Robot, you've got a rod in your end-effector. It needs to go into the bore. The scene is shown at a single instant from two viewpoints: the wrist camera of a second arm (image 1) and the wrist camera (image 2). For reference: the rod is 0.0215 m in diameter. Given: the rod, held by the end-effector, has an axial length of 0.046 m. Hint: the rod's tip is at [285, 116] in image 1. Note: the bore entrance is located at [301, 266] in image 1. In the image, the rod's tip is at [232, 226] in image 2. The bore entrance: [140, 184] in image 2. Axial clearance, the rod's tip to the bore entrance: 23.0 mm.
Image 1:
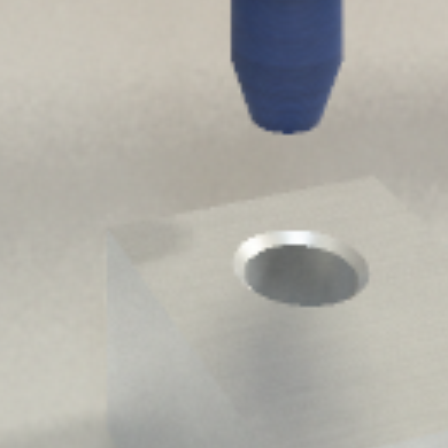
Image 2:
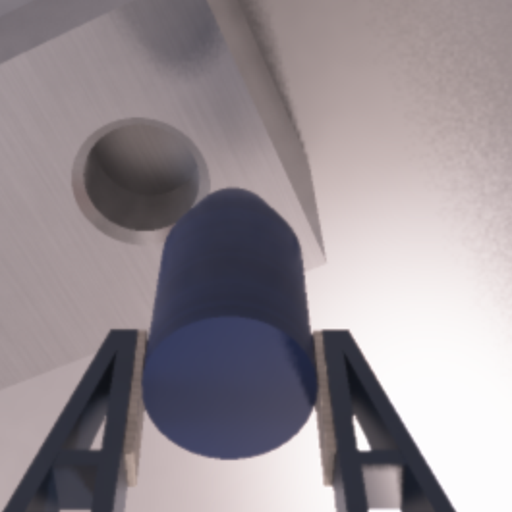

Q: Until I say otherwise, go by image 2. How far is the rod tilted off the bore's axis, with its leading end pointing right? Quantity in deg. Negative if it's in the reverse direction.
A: 0.8

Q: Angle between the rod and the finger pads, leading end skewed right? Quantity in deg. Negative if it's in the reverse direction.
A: 0.7

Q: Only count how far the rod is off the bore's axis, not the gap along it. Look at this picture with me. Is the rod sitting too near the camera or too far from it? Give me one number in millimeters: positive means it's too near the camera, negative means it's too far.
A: +4.7 mm

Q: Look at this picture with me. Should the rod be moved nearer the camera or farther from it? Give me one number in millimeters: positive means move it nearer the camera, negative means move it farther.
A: -4.7 mm

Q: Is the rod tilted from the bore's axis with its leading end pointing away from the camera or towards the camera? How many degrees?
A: away, 1.3°

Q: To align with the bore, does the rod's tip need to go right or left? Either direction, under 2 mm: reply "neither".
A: left

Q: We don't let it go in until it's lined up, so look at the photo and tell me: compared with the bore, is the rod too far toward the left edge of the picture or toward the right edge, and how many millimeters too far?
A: Toward the right edge, 16.6 mm
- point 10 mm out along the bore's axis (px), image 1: [302, 221]
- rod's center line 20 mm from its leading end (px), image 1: [286, 24]
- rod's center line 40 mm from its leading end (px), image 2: [229, 362]
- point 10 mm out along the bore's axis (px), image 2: [136, 207]
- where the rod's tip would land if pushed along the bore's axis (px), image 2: [232, 169]
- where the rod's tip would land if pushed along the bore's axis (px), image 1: [282, 218]

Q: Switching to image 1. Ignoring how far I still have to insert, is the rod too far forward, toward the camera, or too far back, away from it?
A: It's too far back.
